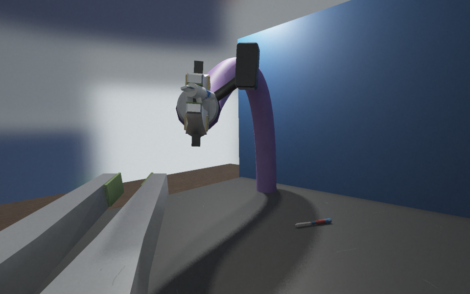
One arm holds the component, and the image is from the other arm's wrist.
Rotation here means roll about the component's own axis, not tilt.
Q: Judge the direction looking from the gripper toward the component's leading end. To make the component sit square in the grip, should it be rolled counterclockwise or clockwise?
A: counterclockwise
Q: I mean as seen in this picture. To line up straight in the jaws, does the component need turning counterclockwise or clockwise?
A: clockwise
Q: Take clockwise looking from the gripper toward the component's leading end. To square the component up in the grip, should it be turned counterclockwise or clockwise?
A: counterclockwise
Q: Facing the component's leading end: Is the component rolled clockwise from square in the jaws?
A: no
